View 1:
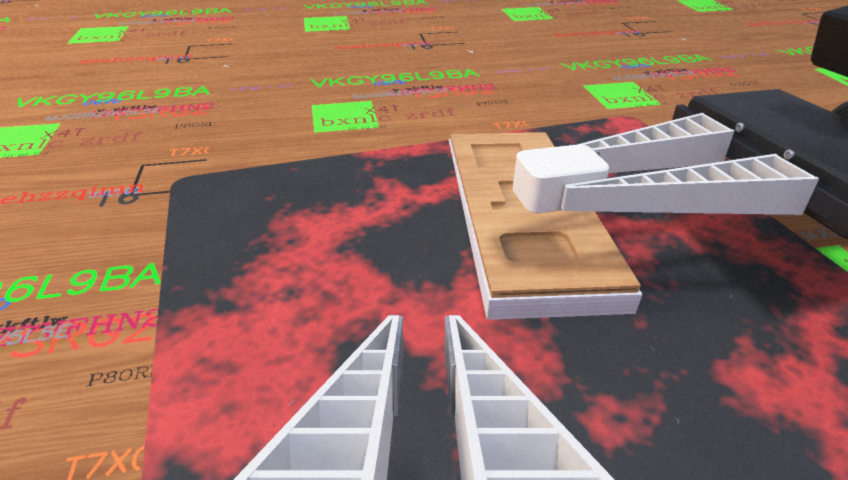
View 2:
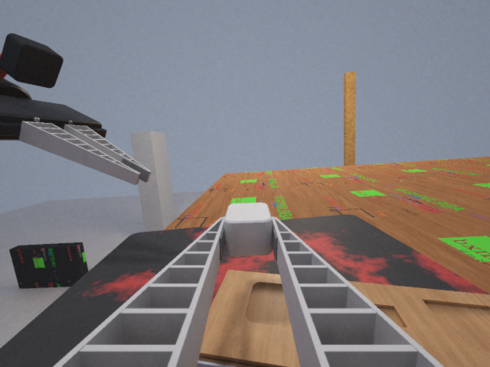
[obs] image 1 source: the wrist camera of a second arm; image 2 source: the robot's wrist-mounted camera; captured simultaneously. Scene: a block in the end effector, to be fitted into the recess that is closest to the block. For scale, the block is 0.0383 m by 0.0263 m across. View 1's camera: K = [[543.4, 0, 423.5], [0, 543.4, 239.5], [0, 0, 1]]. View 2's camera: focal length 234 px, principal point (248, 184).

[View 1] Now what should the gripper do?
Roll the block 10 degrees clockwise, as seen from its tail end. Shift the block 4.9 mm to the left and 13.4 mm away from the viewer. Then push it straight in.
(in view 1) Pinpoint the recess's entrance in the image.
(538, 246)
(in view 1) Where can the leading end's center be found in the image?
(555, 196)
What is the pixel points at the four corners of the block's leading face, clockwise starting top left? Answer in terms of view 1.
(511, 188), (578, 179), (602, 205), (530, 214)
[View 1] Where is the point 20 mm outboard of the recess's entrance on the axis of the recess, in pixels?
(542, 215)
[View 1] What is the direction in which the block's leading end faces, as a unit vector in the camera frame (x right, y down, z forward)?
[-0.01, 0.81, 0.59]
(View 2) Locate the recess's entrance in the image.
(270, 301)
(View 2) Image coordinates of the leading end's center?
(248, 242)
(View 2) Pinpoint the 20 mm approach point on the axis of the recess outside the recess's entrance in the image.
(271, 272)
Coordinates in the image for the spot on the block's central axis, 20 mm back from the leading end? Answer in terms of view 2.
(247, 211)
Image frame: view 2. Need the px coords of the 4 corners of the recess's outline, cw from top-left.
(254, 281), (292, 285), (293, 327), (243, 321)
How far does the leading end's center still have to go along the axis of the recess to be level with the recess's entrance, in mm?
39.7 mm
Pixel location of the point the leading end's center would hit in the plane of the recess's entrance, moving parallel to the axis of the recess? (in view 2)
(248, 298)
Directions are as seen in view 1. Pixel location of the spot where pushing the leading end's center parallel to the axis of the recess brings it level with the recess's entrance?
(545, 261)
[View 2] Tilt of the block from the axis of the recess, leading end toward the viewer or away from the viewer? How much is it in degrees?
0 degrees
